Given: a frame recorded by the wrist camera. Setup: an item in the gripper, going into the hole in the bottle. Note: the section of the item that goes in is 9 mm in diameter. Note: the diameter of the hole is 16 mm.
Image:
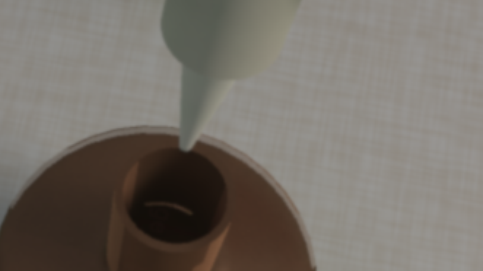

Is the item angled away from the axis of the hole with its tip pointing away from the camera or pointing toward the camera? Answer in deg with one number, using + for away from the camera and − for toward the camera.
-7

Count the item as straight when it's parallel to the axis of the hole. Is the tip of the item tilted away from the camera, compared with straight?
No

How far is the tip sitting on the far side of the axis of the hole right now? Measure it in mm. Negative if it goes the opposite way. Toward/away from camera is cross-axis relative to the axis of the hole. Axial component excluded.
+2.0

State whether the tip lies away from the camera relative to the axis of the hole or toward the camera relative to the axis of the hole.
away

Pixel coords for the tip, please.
(185, 145)

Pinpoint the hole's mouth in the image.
(175, 195)

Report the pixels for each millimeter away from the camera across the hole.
6.0

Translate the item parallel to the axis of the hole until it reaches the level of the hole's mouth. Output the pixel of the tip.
(175, 182)

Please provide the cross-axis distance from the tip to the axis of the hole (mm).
2.1 mm
